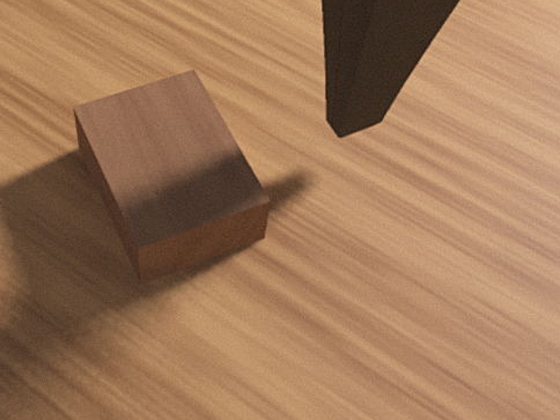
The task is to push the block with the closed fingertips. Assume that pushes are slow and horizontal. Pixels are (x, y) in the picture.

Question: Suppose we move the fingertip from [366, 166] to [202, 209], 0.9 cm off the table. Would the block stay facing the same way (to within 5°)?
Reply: No
